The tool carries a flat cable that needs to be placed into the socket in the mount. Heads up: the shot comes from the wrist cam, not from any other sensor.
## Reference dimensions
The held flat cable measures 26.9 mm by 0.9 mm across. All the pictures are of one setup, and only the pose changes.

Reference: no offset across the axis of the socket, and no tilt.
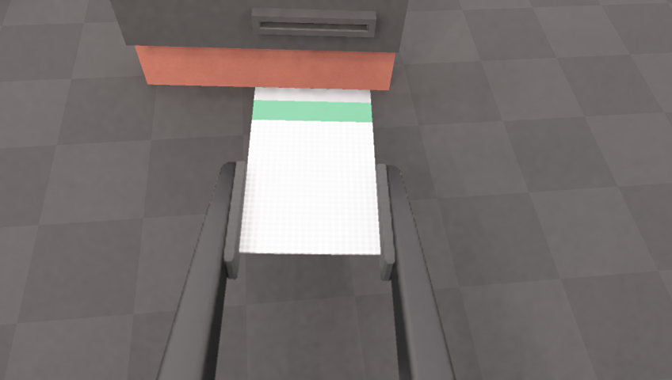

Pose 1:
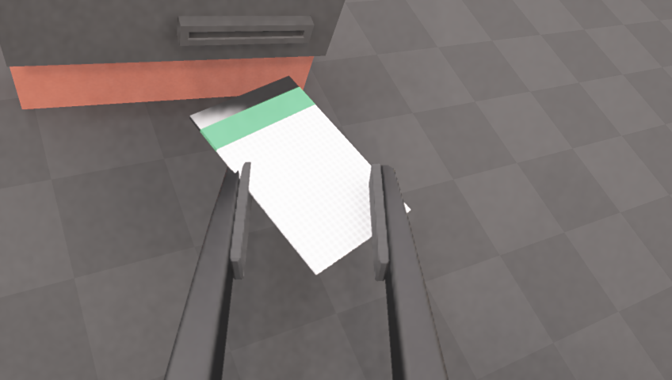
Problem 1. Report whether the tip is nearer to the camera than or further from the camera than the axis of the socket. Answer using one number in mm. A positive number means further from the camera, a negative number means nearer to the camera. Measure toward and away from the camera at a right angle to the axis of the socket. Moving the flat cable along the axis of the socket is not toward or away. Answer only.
1

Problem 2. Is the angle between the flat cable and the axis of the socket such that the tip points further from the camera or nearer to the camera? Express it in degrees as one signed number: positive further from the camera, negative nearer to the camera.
-8

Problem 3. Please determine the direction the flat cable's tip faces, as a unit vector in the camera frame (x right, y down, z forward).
[-0.63, -0.73, 0.27]

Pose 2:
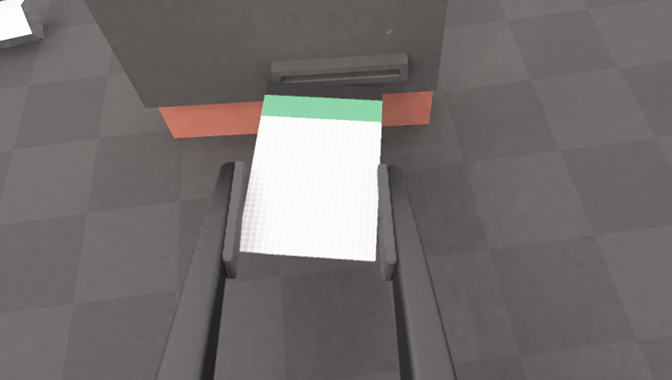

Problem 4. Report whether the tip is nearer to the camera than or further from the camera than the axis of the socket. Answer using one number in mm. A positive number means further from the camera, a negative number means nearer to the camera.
0

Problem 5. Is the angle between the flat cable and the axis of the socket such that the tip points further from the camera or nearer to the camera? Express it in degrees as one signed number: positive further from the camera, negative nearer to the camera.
-2

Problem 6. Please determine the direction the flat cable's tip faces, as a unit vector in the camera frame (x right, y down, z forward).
[0.08, -0.87, 0.49]

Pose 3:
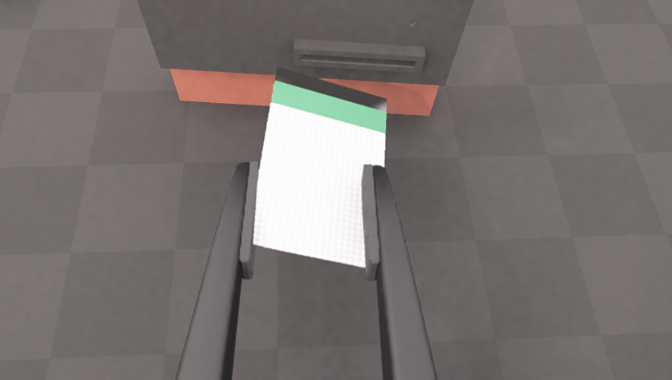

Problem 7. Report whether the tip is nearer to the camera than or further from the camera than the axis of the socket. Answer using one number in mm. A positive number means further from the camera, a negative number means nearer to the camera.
-3

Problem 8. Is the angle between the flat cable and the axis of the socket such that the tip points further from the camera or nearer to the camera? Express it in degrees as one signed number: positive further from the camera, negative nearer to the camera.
-1

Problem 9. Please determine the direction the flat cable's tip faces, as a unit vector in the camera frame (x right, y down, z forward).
[0.08, -0.88, 0.47]
